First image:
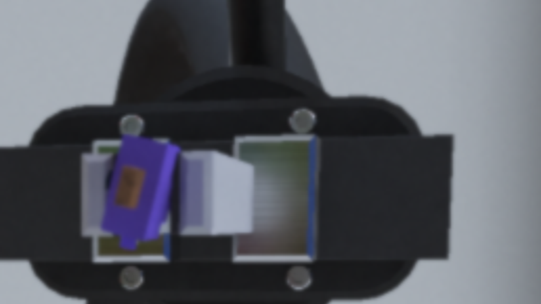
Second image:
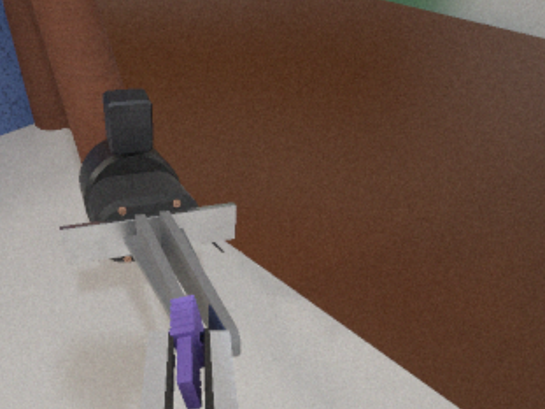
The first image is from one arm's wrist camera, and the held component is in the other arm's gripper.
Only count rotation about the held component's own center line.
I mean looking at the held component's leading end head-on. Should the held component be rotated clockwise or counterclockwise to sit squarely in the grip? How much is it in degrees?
counterclockwise, 14°

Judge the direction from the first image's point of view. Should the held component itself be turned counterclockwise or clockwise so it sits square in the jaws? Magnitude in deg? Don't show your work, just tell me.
counterclockwise, 14°

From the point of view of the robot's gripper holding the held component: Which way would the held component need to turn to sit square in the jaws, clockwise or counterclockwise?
clockwise

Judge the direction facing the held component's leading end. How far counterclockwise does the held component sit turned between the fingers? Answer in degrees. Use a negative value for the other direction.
-14

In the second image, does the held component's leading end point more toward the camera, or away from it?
away
